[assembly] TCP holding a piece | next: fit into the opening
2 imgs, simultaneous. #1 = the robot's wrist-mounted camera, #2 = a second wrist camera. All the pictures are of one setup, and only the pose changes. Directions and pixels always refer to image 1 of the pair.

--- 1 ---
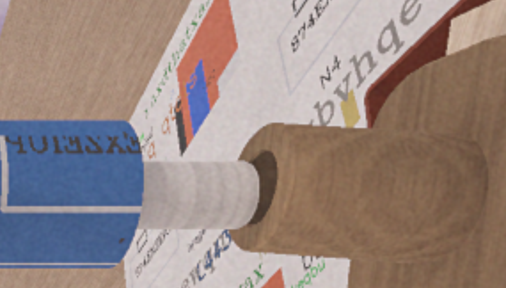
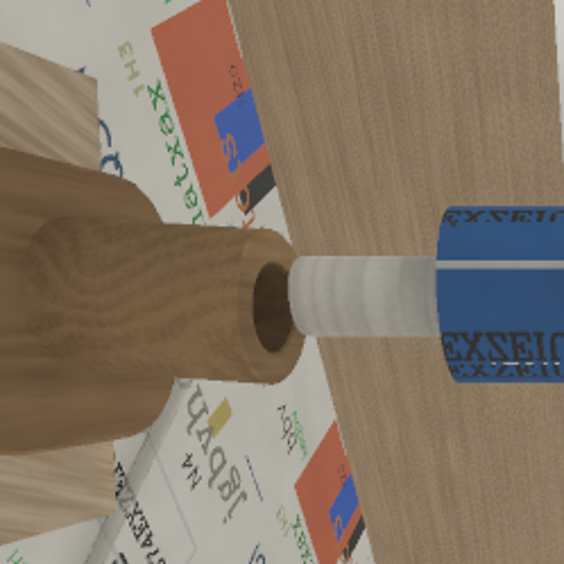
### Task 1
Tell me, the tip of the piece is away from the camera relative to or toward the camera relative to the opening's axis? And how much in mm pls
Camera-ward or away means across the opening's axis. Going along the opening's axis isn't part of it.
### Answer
Toward, 2.0 mm

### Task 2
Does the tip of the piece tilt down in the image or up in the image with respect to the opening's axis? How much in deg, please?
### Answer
Up, 3.8 deg

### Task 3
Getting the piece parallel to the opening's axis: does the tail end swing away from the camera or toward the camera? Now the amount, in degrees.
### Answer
Away, 4.5 deg
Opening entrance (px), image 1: (256, 188)

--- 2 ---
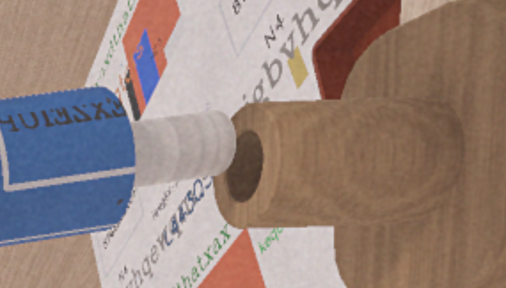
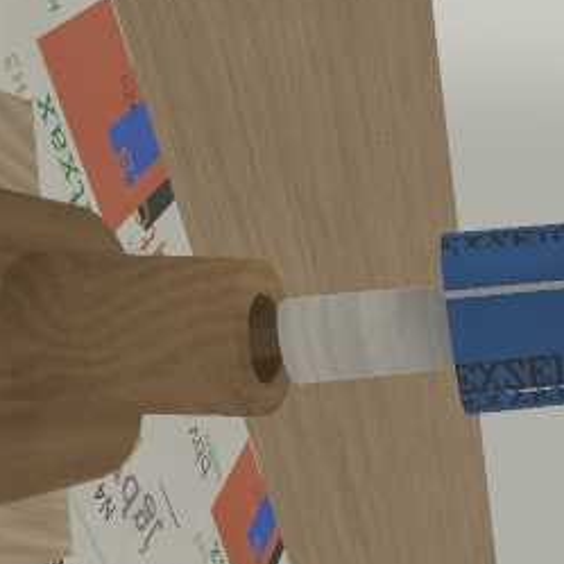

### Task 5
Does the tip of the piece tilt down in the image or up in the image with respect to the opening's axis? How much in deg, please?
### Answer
Up, 6.0 deg

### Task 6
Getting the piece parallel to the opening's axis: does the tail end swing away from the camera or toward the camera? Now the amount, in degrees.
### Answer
Away, 8.3 deg
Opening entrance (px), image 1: (242, 166)

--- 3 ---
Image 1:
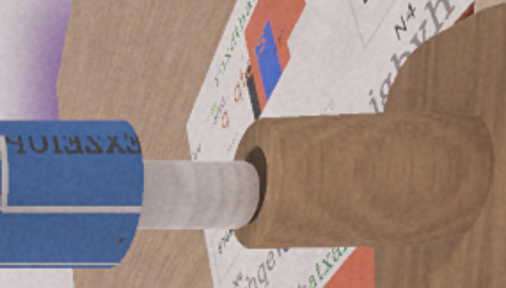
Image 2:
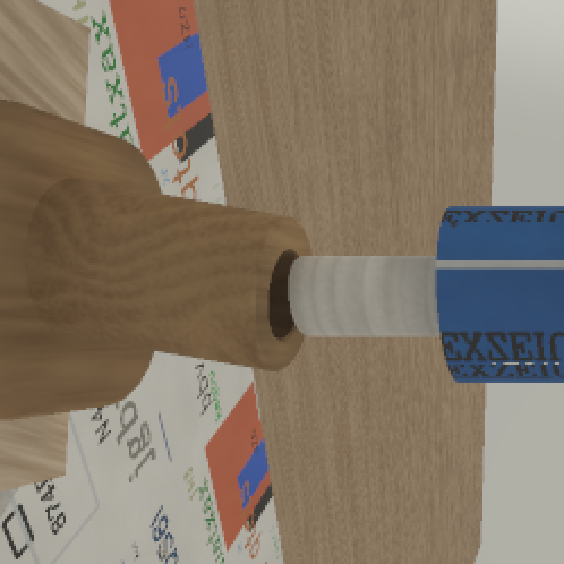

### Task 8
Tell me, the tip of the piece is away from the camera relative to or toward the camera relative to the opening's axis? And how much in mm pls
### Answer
Toward, 0.4 mm

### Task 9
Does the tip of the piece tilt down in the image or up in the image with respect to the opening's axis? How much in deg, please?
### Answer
Down, 1.7 deg

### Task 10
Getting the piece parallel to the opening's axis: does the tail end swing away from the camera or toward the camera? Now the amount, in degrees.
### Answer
Away, 9.7 deg
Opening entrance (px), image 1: (251, 184)

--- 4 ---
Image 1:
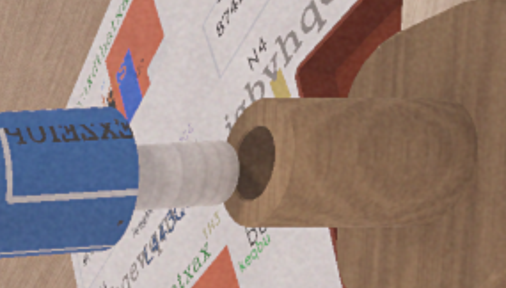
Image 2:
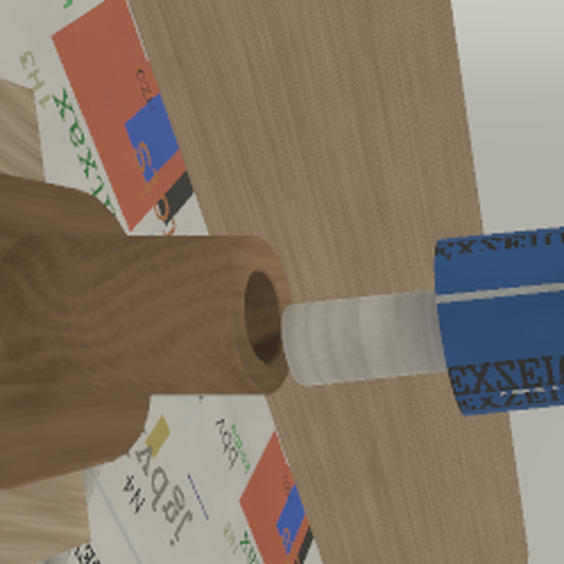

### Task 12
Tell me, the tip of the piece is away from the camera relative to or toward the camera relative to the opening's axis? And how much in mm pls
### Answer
Away, 3.4 mm

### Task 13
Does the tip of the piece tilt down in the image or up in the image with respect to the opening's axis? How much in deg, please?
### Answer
Up, 3.2 deg

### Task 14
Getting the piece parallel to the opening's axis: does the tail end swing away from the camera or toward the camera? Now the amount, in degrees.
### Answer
Away, 6.6 deg
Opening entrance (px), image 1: (252, 163)

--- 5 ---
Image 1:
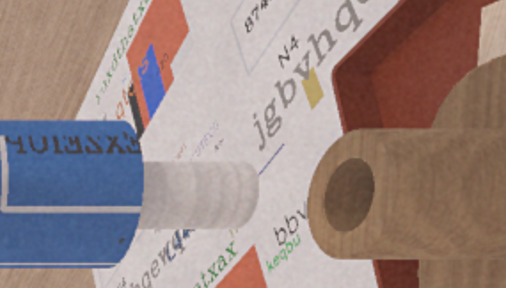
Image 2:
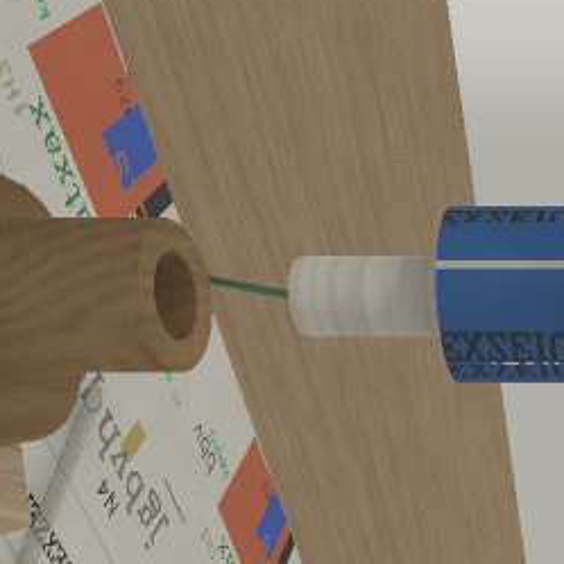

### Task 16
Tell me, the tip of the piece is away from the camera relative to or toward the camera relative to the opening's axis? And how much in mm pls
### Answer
0.0 mm

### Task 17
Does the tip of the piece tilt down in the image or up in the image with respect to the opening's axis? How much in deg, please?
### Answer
0.0 deg

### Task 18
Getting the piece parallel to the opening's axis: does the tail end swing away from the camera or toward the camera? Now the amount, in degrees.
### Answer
0.0 deg
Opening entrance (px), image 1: (346, 195)
